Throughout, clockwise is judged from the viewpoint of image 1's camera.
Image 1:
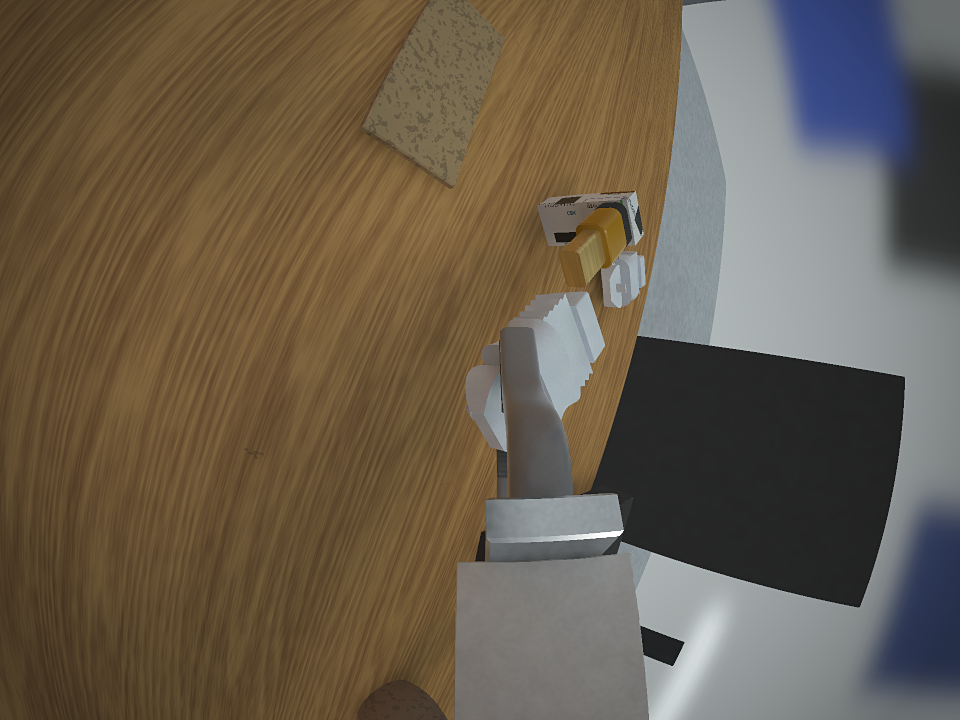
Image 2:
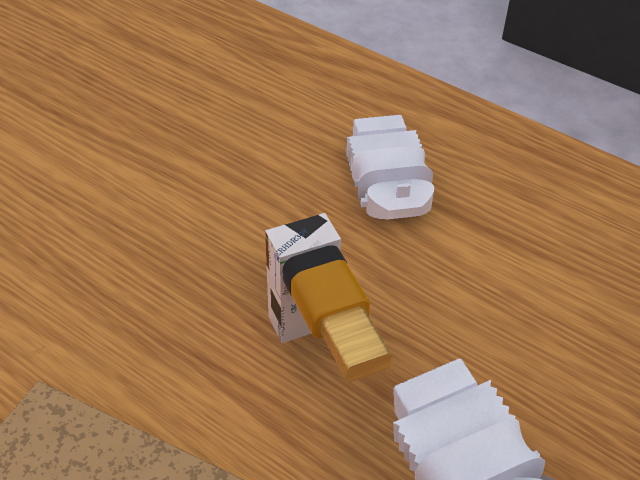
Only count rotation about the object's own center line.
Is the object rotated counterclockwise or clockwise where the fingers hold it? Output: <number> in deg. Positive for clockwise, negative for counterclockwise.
-28.5
